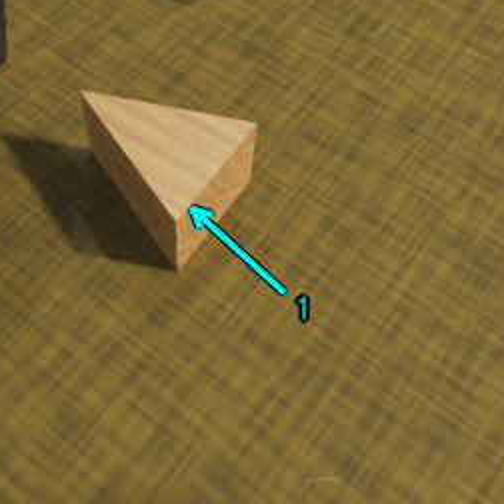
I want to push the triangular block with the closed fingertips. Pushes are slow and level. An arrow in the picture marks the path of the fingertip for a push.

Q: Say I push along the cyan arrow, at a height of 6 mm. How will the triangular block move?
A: It slides along with almost no turn.
